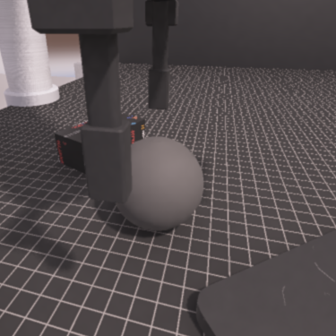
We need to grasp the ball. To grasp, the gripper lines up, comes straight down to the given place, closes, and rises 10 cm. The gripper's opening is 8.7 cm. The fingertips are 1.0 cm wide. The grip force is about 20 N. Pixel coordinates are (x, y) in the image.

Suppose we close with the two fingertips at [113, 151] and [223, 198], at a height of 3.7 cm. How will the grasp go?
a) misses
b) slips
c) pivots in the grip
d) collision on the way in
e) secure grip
e
